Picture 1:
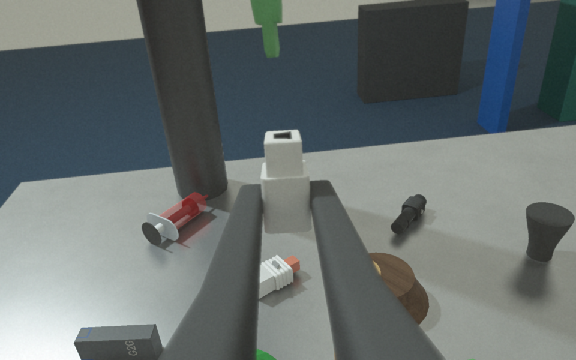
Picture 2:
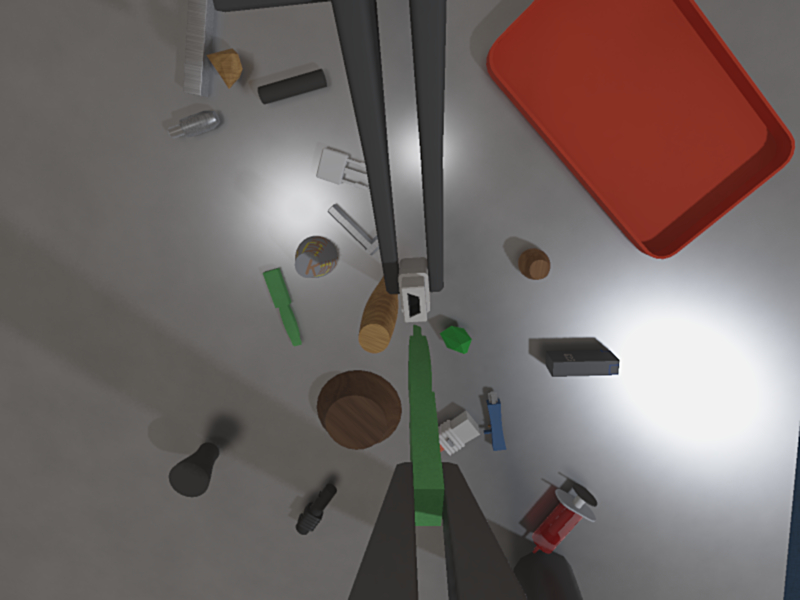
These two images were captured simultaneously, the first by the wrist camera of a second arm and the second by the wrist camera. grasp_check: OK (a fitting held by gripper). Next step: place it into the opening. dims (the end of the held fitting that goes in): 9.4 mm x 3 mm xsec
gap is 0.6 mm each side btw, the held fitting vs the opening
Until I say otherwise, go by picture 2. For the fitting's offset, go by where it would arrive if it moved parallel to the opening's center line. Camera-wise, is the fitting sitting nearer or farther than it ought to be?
nearer
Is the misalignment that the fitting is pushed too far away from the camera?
No
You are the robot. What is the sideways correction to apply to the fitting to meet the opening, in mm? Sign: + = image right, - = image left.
-1.2 mm
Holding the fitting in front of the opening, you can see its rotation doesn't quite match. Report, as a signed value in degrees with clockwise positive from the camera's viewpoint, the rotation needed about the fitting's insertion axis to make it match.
-6 degrees
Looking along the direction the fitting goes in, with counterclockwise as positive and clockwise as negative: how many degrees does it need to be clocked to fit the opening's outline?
6°
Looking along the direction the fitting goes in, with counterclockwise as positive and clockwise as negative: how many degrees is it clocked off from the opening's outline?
-6°
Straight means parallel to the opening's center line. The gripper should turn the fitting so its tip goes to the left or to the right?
So the tip goes to the right.
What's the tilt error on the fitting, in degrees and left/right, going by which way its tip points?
3° left
